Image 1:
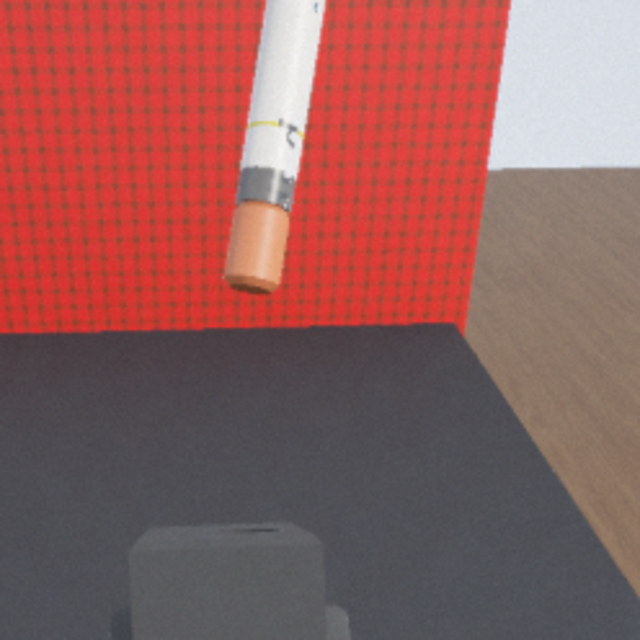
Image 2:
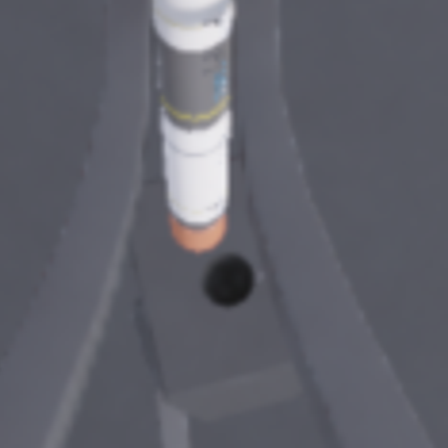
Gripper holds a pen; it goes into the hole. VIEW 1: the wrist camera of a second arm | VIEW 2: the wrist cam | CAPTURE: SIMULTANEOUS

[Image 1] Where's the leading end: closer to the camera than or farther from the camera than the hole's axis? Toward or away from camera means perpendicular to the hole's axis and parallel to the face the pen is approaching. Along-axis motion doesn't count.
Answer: Farther
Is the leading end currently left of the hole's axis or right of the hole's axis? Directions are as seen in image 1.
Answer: Right
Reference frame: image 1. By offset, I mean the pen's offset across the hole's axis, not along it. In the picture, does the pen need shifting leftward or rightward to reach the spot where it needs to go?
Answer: It needs shifting leftward.
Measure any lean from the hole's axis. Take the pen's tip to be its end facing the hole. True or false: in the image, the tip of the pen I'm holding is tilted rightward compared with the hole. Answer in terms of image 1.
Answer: False
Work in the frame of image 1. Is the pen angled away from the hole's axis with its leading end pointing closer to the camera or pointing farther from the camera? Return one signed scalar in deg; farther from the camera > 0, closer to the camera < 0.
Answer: -2.2
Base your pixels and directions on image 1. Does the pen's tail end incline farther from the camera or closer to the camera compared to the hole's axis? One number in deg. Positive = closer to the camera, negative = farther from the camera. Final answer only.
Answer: -2.2
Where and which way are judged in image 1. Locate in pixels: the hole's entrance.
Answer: (245, 530)
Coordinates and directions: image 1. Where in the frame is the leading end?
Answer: (250, 289)
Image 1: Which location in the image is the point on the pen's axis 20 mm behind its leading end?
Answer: (272, 148)
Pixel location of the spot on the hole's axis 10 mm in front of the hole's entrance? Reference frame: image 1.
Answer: (243, 462)
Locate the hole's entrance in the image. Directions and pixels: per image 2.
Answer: (227, 279)
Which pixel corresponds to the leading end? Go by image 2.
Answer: (197, 226)
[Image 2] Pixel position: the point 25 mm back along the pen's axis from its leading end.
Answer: (196, 177)
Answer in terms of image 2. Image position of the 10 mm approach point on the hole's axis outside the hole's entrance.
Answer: (217, 270)
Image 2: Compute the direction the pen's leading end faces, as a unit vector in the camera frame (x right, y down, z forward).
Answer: [0.03, 0.41, 0.91]
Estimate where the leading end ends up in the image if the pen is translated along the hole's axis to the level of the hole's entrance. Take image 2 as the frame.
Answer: (236, 265)
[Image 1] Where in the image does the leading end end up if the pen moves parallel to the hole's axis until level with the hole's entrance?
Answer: (258, 529)
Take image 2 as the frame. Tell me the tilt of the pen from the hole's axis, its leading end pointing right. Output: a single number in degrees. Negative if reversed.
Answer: -10.7
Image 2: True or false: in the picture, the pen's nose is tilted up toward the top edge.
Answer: False
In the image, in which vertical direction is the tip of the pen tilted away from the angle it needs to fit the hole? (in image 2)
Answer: Down
